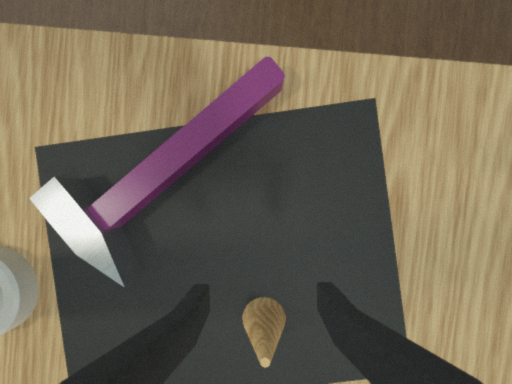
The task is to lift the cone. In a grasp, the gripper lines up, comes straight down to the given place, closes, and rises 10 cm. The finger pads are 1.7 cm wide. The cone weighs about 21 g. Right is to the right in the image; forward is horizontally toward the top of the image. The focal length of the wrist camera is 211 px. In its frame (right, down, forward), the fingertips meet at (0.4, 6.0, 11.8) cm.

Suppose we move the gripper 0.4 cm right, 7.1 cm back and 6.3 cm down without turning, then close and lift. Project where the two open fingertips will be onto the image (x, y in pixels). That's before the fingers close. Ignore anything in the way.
(232, 342) and (302, 342)

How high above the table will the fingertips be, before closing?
3.7 cm

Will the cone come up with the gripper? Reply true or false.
true
